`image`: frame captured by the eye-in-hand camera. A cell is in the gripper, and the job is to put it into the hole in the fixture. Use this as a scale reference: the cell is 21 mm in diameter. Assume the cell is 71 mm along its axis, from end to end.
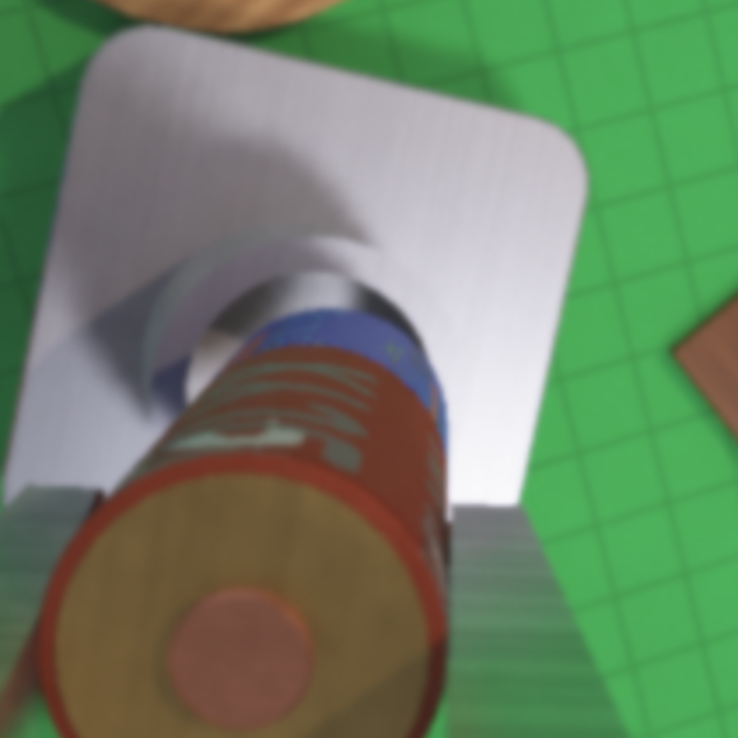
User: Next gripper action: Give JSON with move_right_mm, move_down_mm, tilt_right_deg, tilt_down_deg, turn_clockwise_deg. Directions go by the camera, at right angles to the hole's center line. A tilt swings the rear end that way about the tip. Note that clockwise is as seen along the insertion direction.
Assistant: {"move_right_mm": -0.3, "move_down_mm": -0.9, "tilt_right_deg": 11, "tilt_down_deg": 0, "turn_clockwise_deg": 0}
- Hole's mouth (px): (312, 395)
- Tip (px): (331, 424)
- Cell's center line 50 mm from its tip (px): (279, 560)
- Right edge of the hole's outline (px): (434, 390)
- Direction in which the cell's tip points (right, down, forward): [-0.06, -0.15, 0.99]
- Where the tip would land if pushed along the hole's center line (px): (315, 404)
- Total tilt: 11°
